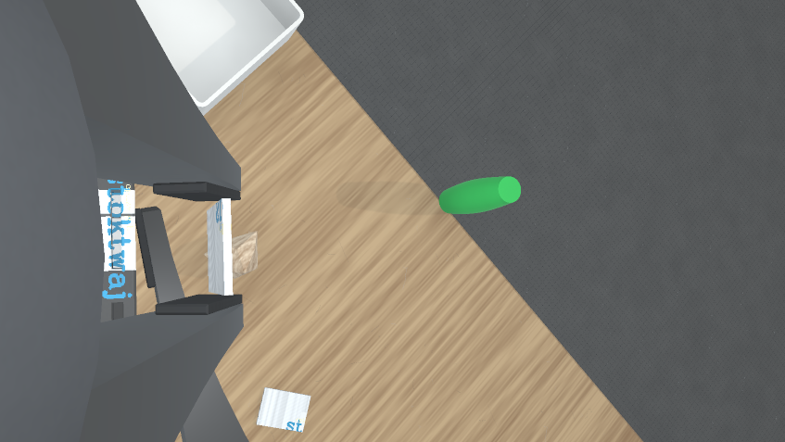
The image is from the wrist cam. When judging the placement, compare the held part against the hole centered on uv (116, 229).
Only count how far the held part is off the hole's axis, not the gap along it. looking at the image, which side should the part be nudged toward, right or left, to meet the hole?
left
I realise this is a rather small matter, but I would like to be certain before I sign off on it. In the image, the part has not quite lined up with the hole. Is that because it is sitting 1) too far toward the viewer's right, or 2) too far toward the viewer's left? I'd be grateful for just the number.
1
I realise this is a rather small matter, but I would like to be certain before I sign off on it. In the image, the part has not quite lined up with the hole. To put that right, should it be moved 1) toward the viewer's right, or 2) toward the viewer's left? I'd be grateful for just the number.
2
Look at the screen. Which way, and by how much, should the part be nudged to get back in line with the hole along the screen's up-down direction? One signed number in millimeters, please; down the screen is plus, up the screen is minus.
-6.8 mm
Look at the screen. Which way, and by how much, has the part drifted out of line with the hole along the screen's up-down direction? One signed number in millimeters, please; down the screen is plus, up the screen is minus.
+6.8 mm
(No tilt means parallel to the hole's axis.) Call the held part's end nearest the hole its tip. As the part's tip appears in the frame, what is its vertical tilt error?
Tip tilted down
